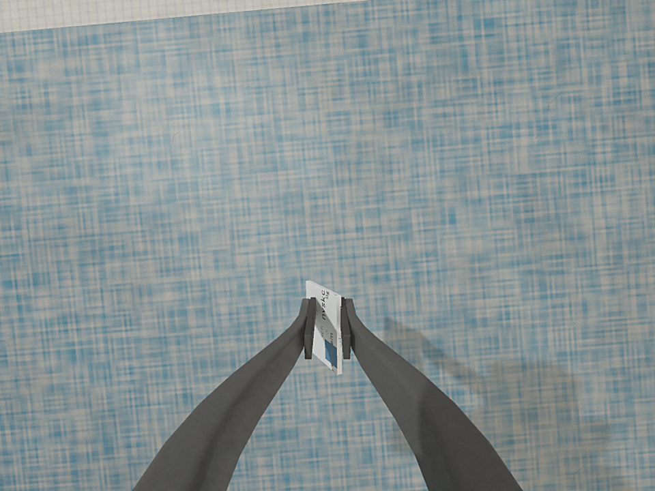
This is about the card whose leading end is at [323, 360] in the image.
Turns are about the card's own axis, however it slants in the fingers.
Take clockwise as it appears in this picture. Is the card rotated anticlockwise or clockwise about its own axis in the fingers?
Anticlockwise
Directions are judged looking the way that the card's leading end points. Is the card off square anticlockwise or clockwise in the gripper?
Anticlockwise
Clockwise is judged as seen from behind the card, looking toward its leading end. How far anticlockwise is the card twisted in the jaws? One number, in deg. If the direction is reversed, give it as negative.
+31.7
